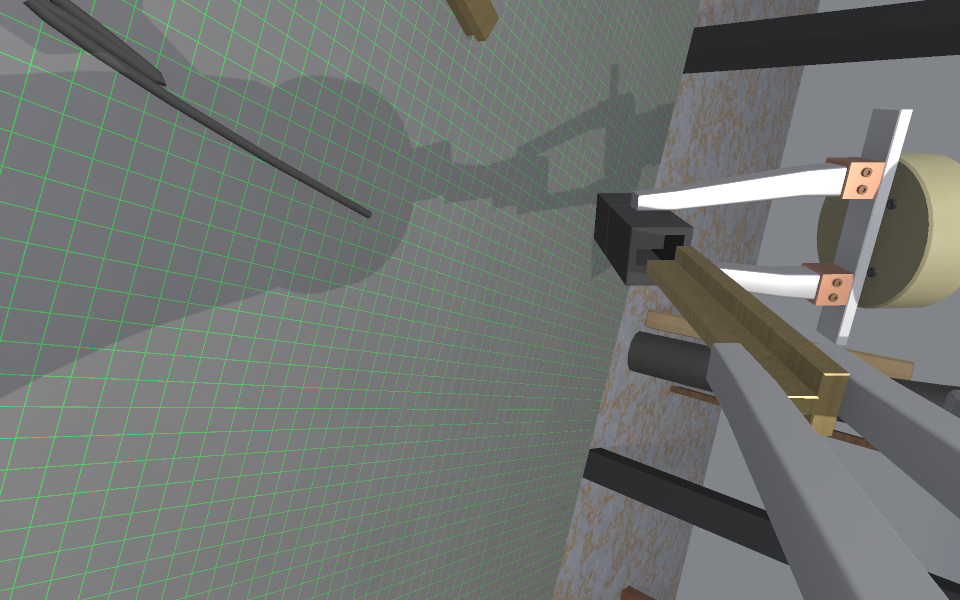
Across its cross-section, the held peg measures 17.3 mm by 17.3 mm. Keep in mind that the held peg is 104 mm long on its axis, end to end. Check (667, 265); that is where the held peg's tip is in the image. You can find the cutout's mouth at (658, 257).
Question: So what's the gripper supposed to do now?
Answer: It's lined up and straight, so push it straight in.
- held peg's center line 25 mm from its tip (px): (687, 286)
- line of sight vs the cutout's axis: 25 degrees
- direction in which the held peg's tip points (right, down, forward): [0.02, -0.38, 0.93]
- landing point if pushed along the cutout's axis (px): (658, 257)
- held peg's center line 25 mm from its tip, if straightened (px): (687, 286)
